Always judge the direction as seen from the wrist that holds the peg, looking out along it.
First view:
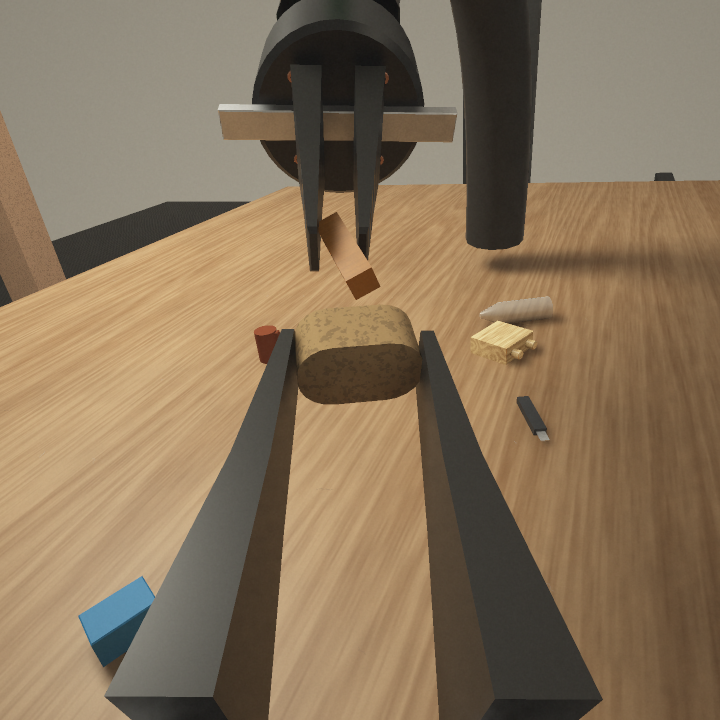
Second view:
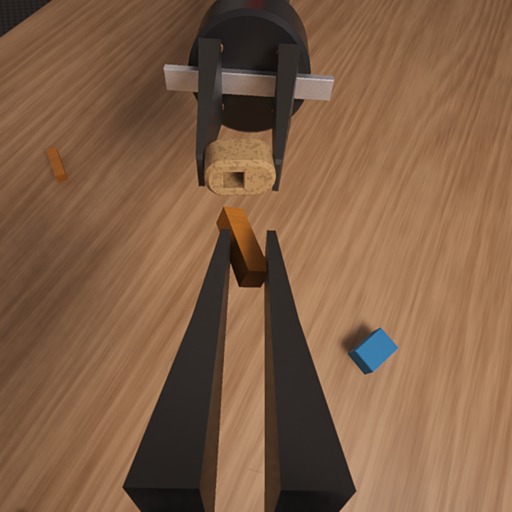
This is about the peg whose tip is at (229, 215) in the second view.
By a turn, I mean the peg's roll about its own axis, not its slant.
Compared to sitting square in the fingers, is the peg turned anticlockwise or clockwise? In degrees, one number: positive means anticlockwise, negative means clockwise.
-22

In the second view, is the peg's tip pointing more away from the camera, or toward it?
away
